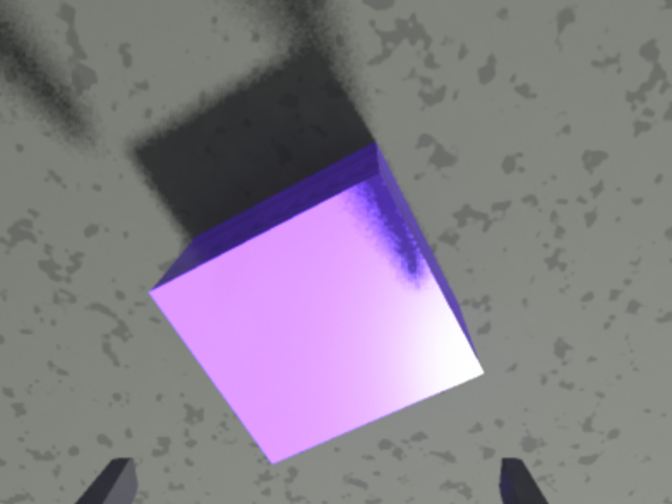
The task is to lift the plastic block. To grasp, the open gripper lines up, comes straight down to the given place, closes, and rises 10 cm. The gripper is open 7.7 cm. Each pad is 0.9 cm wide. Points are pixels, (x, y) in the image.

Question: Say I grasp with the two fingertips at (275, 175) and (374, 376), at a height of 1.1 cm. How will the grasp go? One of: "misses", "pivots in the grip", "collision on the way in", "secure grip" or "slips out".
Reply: secure grip
